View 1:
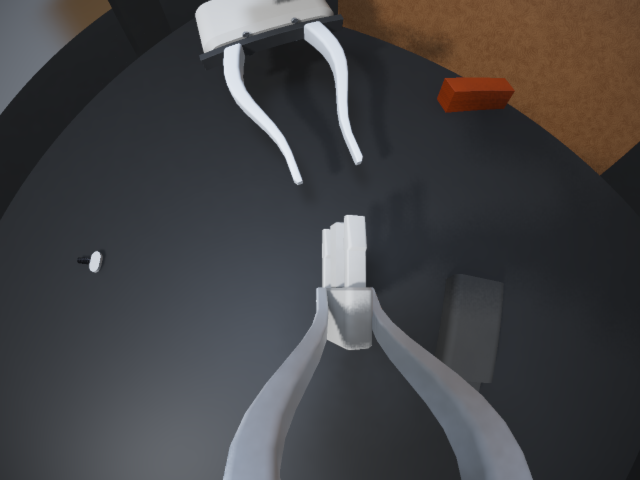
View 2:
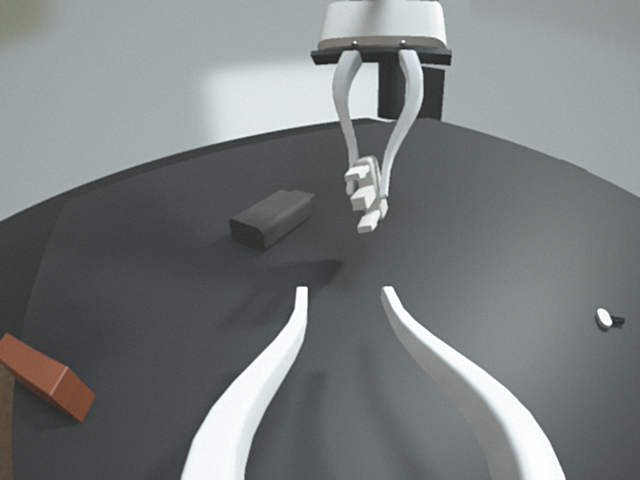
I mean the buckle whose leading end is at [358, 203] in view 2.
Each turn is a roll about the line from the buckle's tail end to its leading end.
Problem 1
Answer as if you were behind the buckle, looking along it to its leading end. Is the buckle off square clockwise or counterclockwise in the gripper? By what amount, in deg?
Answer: 15° clockwise
